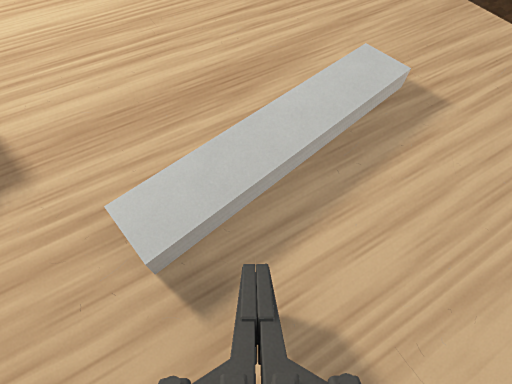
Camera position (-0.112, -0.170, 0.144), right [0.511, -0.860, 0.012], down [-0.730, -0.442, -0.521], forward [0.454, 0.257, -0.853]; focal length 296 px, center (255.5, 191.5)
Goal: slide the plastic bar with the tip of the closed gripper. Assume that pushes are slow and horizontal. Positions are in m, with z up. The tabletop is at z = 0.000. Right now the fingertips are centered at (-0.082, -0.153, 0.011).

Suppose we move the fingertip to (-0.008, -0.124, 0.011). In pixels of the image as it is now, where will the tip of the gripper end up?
(276, 145)

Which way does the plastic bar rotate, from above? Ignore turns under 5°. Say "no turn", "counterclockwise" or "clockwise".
clockwise
